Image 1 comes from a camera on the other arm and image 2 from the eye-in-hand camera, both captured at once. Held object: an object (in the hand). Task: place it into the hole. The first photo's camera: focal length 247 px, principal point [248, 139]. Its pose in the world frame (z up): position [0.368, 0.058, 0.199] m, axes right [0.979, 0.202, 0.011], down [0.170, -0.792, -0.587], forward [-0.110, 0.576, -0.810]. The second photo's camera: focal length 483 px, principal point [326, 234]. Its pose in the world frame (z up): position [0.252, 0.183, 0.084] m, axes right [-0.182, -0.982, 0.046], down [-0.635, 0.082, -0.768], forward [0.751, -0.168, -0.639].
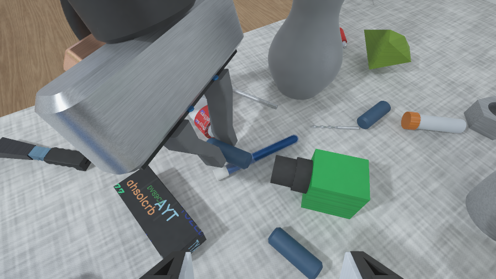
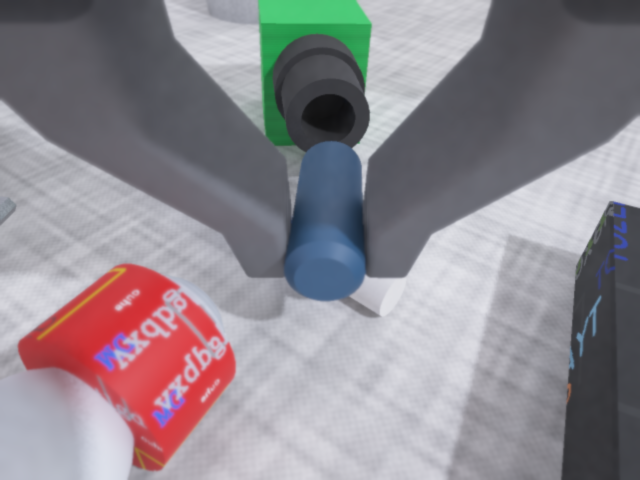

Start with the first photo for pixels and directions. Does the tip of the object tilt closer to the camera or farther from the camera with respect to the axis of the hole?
closer

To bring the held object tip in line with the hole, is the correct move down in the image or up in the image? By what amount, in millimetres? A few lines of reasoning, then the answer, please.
Tip at [249, 162], hole at [273, 168]
Gap along the axis ≈ 20.1 mm
Pushed straight in, it lands at [273, 167]
Its miss has a component of 1.1 px up in the image
Scale that way ≈ 1.24 px/mm
Offset = 1.1 / 1.24 = 0.9 mm
So: down, 0.9 mm

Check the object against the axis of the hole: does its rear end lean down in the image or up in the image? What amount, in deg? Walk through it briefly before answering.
Tip at [249, 162]
20 mm back along its center line: [228, 153]
If it were straight, that would be at [226, 157]
The difference has a component of 4.0 px up in the image
At about 1.19 px/mm, that's 4.0 / 1.19 = 3.4 mm
Its rear end leans asin(3.4 / 20) = 10° that way, so its tip points down in the image
So: up, 10°
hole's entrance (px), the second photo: [328, 119]
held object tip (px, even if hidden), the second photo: [331, 164]
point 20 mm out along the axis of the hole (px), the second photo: [339, 158]
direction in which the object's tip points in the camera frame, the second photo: [0.04, -0.61, 0.79]
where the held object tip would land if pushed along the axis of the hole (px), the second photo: [321, 125]

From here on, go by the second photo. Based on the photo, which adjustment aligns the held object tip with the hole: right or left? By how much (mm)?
right, 2.3 mm

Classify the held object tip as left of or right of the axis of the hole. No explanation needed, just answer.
left
